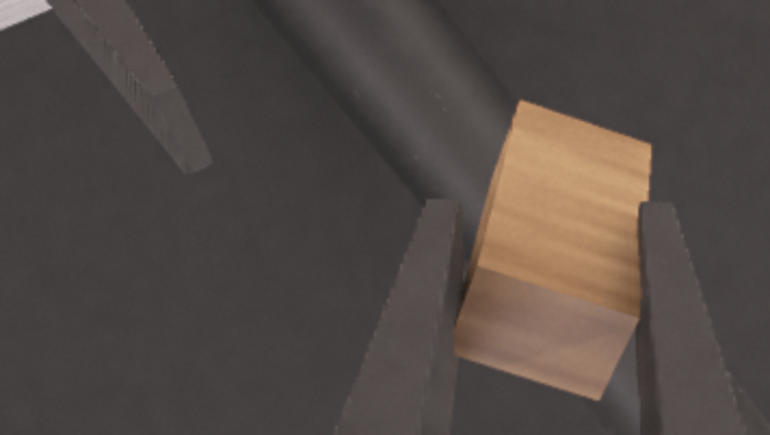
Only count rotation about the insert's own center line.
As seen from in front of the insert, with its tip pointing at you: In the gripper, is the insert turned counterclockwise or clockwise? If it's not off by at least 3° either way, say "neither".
counterclockwise
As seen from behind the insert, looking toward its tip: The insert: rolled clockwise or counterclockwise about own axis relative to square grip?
clockwise
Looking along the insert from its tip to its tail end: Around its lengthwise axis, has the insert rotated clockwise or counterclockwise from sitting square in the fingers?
counterclockwise
